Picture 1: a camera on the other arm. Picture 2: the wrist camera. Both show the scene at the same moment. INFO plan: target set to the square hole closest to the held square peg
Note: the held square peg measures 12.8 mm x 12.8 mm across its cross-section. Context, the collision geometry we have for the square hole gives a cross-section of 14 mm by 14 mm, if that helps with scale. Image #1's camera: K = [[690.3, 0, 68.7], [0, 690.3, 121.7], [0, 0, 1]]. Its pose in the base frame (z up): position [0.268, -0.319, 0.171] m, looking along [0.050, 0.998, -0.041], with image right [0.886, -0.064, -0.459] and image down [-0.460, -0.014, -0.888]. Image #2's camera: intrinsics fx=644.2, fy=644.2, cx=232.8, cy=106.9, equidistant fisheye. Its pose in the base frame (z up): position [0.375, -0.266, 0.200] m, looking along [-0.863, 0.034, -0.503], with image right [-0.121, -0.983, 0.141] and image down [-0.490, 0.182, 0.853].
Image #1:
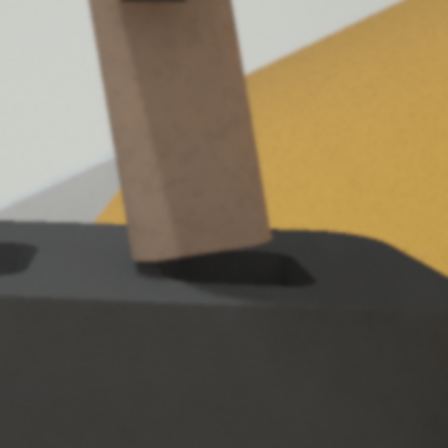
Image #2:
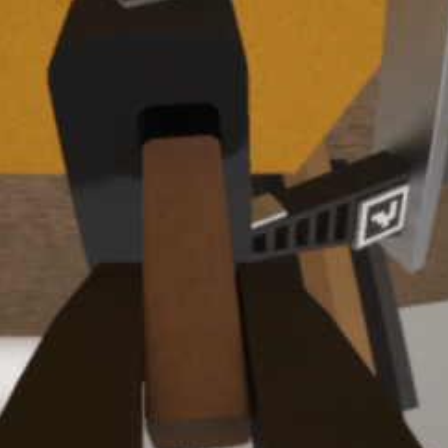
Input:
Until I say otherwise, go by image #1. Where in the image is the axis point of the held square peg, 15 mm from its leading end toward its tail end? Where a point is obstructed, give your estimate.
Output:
[171, 87]
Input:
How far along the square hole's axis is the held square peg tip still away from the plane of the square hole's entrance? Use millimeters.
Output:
2.6 mm
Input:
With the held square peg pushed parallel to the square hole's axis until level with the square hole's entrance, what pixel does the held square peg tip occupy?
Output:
[196, 264]
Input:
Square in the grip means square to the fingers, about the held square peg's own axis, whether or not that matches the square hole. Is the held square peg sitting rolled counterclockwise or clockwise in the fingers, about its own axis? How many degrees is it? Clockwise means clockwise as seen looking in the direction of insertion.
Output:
counterclockwise, 6°
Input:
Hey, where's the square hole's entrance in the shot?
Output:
[230, 265]
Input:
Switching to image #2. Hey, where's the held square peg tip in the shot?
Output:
[182, 164]
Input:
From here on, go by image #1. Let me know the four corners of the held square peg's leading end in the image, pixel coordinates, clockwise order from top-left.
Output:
[131, 235], [250, 217], [277, 241], [132, 263]
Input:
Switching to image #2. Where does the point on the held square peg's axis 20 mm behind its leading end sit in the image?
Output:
[188, 262]
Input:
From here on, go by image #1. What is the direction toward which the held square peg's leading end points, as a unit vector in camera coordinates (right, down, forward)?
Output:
[0.17, 0.99, 0.02]
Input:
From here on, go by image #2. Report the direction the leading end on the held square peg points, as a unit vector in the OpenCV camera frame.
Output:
[-0.09, -0.67, 0.74]
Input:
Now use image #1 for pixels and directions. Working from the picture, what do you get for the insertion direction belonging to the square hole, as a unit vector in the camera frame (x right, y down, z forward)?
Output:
[-0.02, 1.00, 0.04]
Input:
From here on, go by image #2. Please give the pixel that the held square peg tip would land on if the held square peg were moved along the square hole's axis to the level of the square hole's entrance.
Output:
[182, 155]
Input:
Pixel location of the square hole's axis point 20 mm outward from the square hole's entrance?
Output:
[183, 216]
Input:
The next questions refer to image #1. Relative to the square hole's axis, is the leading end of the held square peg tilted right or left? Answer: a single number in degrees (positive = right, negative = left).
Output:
11
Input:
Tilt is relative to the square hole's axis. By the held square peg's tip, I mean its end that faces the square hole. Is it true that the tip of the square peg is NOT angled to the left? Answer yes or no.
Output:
yes
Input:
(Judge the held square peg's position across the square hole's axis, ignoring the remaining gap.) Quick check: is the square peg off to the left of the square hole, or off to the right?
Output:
It's off to the left.
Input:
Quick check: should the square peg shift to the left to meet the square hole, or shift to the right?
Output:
It should shift to the right.
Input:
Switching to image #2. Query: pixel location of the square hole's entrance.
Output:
[179, 139]
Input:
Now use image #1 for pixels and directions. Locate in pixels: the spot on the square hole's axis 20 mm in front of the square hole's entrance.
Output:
[236, 60]
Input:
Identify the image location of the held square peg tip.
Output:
[196, 238]
